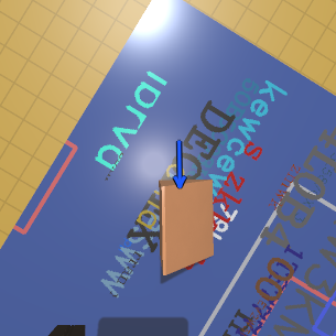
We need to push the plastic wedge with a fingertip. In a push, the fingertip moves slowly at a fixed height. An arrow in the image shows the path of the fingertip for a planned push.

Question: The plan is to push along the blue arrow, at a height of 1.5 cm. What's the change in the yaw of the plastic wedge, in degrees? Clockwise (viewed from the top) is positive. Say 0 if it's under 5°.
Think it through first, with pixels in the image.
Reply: The push goes from (179, 141) to (179, 186).
In the image, it goes mostly down.
The center of mass is at (180, 221).
The push's line passes through the center of mass.
Pushing down, through the center of mass, slides it with almost no turn.
Answer: 0
